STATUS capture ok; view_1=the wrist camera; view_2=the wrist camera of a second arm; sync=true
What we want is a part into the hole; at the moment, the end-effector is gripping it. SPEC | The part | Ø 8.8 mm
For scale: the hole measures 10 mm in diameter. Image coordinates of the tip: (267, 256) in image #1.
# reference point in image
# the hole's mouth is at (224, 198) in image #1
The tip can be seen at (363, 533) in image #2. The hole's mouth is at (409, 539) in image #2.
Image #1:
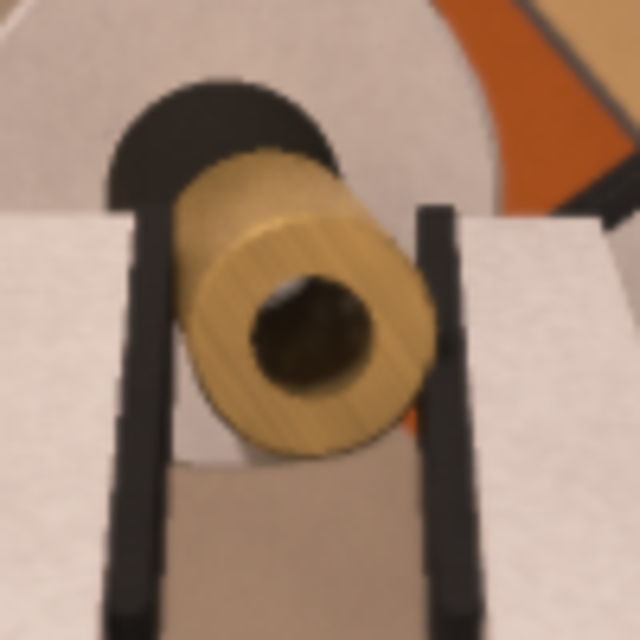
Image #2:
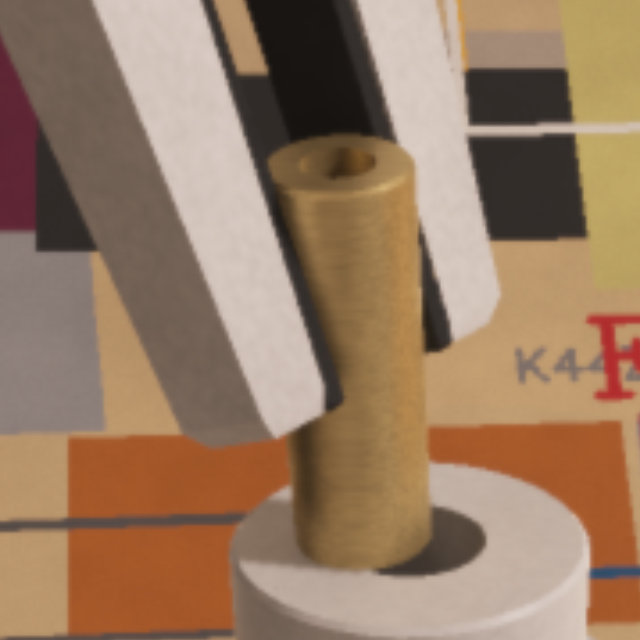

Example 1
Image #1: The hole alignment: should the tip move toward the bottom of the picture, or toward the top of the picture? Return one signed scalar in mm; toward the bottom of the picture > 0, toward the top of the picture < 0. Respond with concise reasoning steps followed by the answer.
Tip at (267, 256), hole at (224, 198)
Gap along the axis ≈ 0.5 mm
Pushed straight in, it lands at (267, 255)
Its miss has a component of 56.5 px toward the bottom of the picture
Scale that way ≈ 23.79 px/mm
Offset = 56.5 / 23.79 = 2.4 mm
So: -2.4
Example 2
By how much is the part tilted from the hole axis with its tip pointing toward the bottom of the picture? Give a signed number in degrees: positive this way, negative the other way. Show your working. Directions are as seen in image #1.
Tip at (267, 256)
20 mm back along its center line: (304, 321)
If it were straight, that would be at (263, 329)
The difference has a component of 7.6 px toward the top of the picture
At about 27.25 px/mm, that's 7.6 / 27.25 = 0.3 mm
Its tail end leans asin(0.3 / 20) = 1° that way, so its tip points toward the bottom of the picture
So: 1
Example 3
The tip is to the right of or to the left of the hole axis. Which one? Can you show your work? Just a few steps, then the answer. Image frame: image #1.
Tip at (267, 256), hole at (224, 198)
Gap along the axis ≈ 0.5 mm
Pushed straight in, it lands at (267, 255)
Its miss has a component of 43.0 px to the right
Scale that way ≈ 23.98 px/mm
Offset = 43.0 / 23.98 = 1.8 mm
So: Right
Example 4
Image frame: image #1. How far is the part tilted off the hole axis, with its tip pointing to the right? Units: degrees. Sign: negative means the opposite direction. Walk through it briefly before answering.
Tip at (267, 256)
20 mm back along its center line: (304, 321)
If it were straight, that would be at (263, 329)
The difference has a component of 41.0 px to the right
At about 27.58 px/mm, that's 41.0 / 27.58 = 1.5 mm
Its tail end leans asin(1.5 / 20) = 4° that way, so its tip points to the left
So: -4
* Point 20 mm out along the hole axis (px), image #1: (213, 263)
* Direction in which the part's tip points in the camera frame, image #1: [-0.10, -0.15, 0.98]
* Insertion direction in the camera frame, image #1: [-0.03, -0.16, 0.99]
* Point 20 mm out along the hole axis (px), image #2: (405, 233)
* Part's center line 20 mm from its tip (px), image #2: (343, 234)
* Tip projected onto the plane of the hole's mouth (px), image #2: (363, 539)
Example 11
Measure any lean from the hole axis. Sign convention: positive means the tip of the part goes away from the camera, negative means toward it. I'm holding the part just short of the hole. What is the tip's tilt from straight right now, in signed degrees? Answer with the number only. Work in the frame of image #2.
4
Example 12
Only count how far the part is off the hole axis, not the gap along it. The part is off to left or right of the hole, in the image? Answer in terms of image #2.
Left
